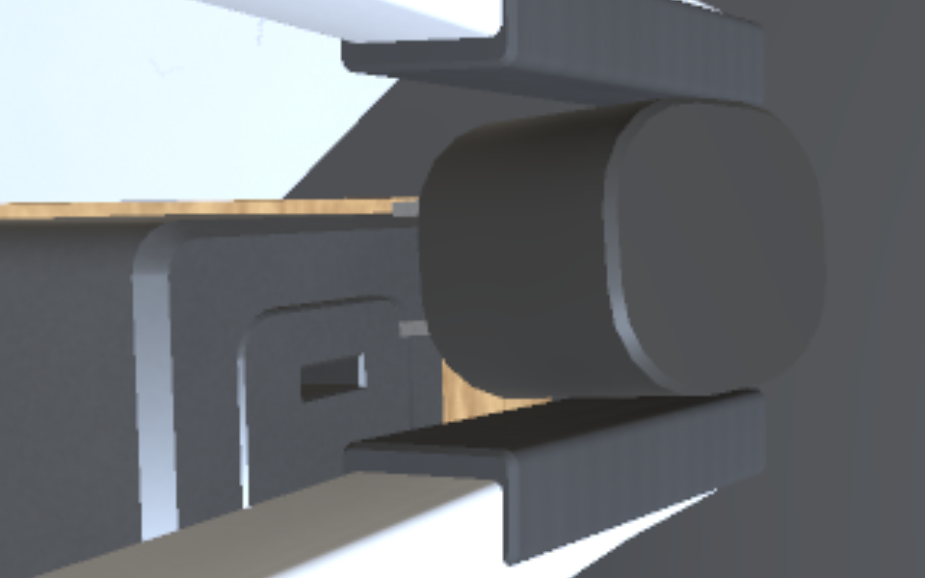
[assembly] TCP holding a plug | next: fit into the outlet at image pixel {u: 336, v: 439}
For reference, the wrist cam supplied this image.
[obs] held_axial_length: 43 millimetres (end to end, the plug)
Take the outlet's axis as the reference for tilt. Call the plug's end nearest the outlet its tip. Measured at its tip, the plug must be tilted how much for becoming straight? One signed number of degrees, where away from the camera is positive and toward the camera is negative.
-20°

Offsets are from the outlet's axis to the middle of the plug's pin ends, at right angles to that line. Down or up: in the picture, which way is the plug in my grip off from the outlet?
up

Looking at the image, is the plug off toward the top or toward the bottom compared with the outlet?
It's off toward the top of the image.

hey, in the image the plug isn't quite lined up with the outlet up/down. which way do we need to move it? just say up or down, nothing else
down

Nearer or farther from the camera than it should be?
farther

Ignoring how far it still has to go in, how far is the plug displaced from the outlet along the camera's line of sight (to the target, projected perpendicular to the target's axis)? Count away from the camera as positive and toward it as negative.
+7 mm
